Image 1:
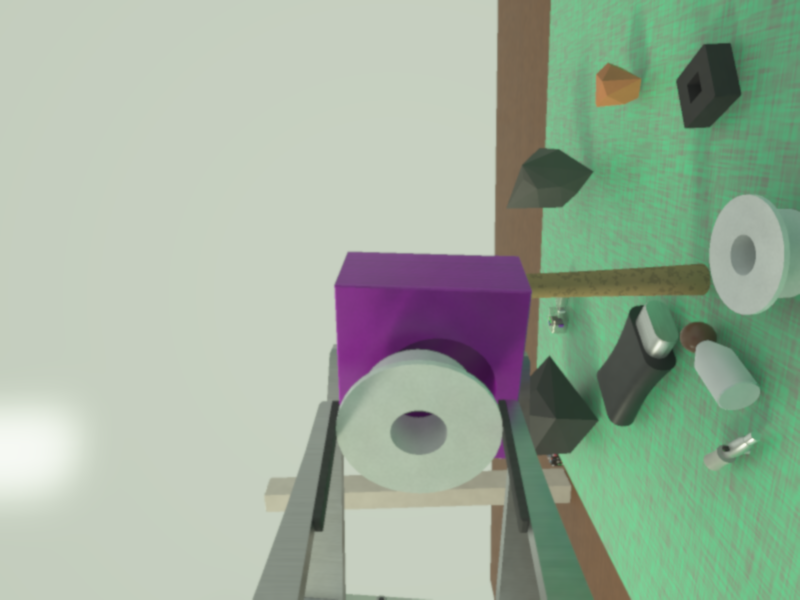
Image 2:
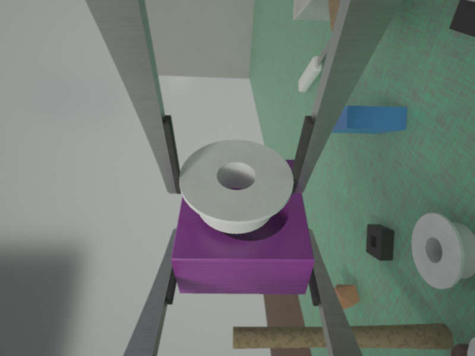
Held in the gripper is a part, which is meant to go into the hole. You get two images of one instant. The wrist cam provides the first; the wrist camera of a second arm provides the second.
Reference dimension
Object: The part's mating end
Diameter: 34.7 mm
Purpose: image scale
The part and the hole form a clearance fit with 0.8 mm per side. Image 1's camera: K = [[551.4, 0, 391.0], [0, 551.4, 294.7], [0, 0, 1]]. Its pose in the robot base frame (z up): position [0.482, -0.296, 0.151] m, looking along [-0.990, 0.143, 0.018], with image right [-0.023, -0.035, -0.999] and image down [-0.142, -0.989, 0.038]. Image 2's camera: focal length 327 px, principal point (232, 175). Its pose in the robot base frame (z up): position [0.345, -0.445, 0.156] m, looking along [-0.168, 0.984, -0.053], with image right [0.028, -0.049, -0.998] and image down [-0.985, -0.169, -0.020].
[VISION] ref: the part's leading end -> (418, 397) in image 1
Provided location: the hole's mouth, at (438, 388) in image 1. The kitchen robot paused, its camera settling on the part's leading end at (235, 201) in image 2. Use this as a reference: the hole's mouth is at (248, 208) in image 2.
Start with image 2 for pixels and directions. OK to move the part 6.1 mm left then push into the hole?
No. That move goes the wrong way. Tilt the part's tail end 2 degrees left, pivoting on its leading end. Move the part 6.1 mm right. Then slide it straight in.
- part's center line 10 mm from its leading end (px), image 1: (418, 418)
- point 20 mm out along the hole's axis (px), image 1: (438, 429)
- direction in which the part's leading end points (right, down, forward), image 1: [0.03, -0.46, 0.89]
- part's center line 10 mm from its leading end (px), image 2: (235, 186)
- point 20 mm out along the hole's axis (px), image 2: (249, 176)
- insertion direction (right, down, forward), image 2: [0.02, 0.73, 0.68]
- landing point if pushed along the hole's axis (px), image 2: (235, 208)
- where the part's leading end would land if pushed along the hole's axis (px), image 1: (418, 388)
